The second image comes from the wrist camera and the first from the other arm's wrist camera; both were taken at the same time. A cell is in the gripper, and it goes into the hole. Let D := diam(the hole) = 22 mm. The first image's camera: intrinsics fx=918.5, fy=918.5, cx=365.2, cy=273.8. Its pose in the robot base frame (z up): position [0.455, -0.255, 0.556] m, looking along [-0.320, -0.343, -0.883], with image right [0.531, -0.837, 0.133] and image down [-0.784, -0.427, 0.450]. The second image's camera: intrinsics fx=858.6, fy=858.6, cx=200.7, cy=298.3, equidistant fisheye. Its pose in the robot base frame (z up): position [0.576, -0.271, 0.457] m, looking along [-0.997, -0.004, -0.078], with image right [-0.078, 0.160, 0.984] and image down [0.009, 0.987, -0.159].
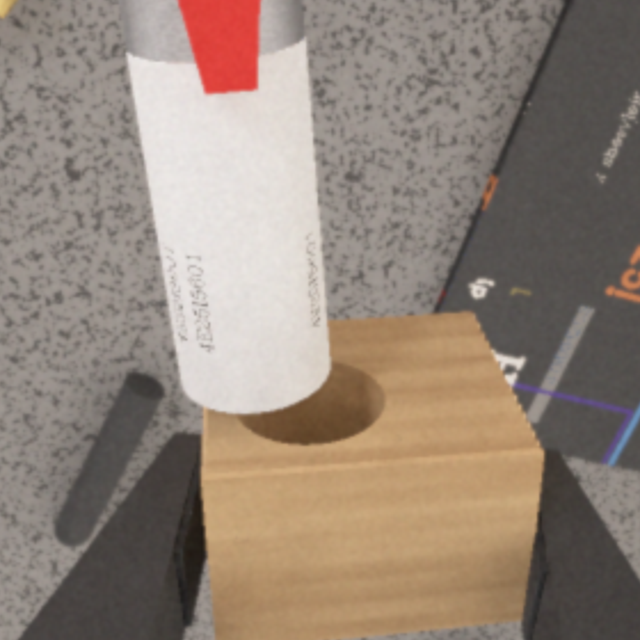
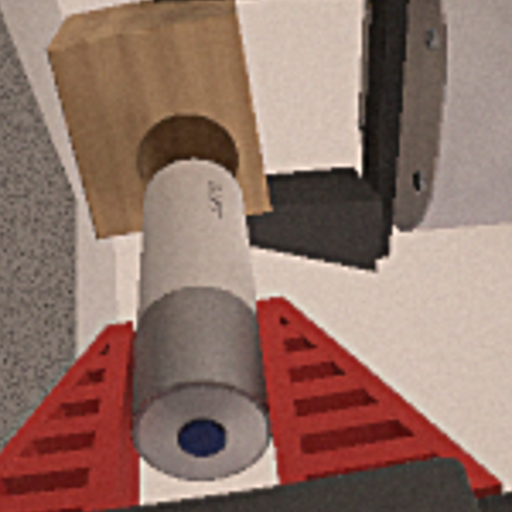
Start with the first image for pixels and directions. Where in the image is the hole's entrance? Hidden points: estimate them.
(309, 399)

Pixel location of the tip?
(256, 371)

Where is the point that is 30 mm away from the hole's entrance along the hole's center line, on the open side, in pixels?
(305, 207)

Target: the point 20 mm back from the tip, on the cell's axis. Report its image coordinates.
(241, 244)

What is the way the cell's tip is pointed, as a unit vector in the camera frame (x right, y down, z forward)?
[0.05, 0.89, 0.46]

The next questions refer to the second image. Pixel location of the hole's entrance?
(187, 161)

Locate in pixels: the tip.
(193, 202)

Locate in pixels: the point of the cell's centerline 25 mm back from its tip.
(195, 266)

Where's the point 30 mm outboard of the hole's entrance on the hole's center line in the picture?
(185, 225)

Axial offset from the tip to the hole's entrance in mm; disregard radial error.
5 mm

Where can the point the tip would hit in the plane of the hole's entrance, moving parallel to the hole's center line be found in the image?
(193, 192)

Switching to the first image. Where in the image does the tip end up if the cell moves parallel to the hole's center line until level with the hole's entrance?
(258, 402)

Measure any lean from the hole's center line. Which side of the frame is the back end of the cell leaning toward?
Left

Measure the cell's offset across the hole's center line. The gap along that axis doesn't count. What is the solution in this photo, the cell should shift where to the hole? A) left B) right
B

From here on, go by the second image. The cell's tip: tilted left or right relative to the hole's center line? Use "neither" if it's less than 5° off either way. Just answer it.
neither

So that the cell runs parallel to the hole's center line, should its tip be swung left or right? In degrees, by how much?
2° right
